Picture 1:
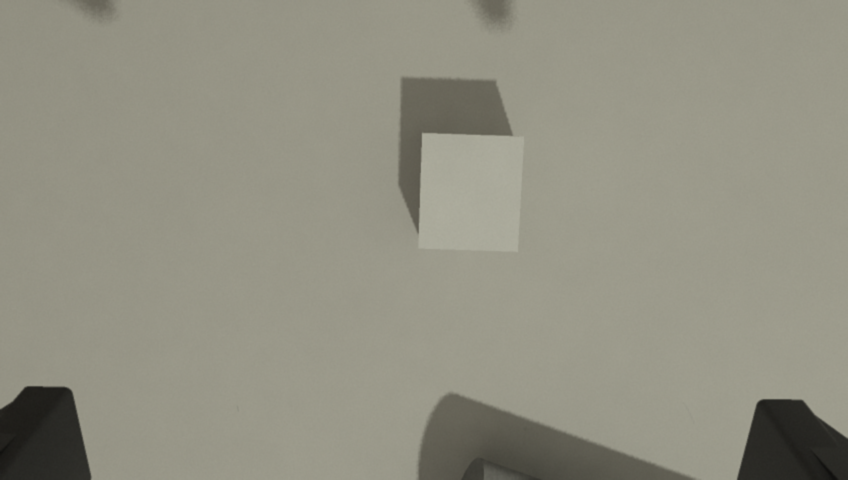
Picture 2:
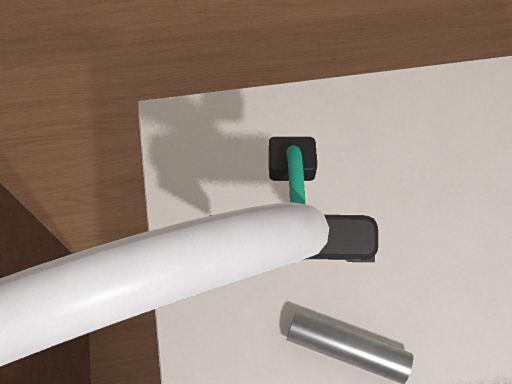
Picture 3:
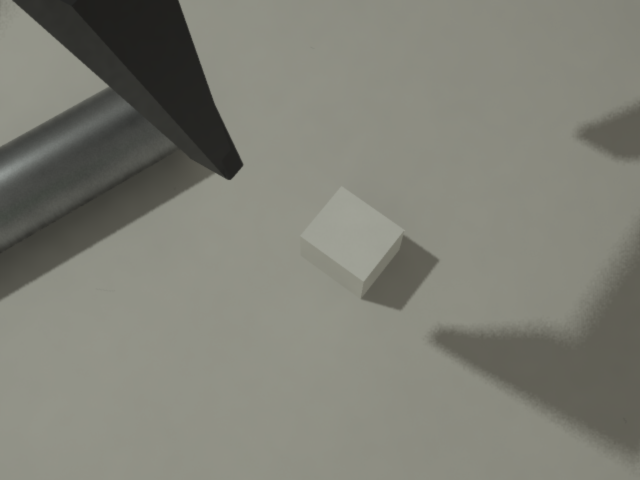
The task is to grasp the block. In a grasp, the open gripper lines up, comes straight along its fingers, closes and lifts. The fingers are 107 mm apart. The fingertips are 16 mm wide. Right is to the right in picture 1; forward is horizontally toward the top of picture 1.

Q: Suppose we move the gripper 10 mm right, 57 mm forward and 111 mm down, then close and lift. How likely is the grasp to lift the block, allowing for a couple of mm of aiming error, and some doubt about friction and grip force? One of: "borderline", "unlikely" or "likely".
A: borderline

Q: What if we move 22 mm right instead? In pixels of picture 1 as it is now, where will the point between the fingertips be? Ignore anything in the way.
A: [549, 439]
